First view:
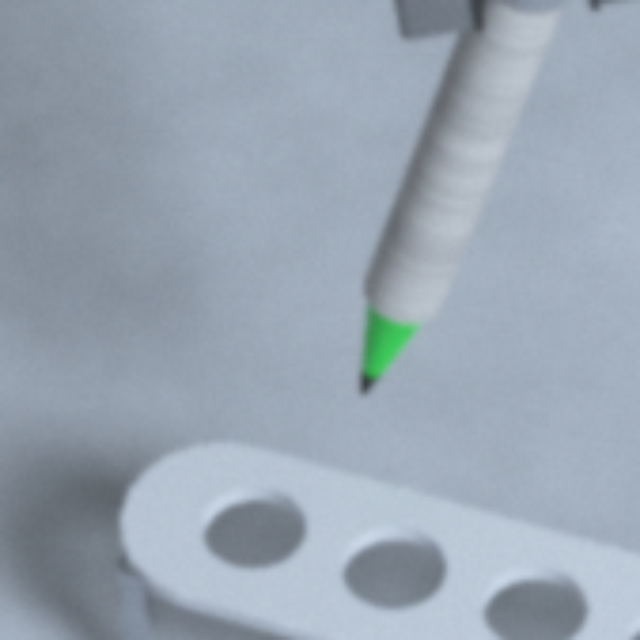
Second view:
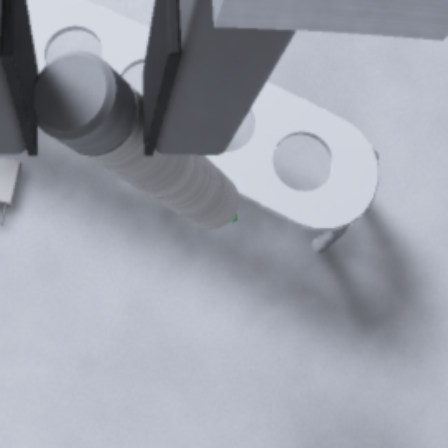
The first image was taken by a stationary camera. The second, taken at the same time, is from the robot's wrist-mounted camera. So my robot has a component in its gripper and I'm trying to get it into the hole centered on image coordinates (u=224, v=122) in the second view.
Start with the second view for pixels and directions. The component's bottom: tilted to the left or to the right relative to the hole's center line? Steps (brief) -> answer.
Bottom at (234, 219)
50 mm back along its center line: (178, 175)
If it were straight, that would be at (248, 170)
The difference has a component of 69.4 px to the left
At about 5.03 px/mm, that's 69.4 / 5.03 = 13.8 mm
Its top leans asin(13.8 / 50) = 16° that way, so its bottom points to the right
Final answer: right

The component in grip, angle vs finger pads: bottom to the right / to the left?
right

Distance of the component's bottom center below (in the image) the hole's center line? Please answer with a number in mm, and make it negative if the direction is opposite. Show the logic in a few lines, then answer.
Bottom at (234, 219), hole at (224, 122)
Gap along the axis ≈ 10.1 mm
Pushed straight in, it lands at (232, 226)
Its miss has a component of 104.0 px toward the bottom of the picture
Scale that way ≈ 3.53 px/mm
Offset = 104.0 / 3.53 = 29.5 mm
Final answer: 29.5

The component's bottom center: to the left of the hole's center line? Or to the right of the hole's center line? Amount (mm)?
right, 1.0 mm
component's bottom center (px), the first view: (363, 392)
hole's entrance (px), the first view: (394, 567)
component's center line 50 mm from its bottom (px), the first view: (446, 182)
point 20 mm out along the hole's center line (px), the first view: (393, 490)
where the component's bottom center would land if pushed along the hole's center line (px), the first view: (364, 431)

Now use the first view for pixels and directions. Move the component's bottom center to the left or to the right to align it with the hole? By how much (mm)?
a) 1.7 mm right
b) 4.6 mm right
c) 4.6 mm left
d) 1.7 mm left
b

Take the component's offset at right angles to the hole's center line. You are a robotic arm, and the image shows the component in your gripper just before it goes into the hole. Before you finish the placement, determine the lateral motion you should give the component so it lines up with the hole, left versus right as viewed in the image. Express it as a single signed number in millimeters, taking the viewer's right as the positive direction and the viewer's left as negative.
+4.6 mm

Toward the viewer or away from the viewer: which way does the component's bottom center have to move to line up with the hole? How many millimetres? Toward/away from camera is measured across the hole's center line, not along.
toward, 29.2 mm

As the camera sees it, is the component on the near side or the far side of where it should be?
the far side
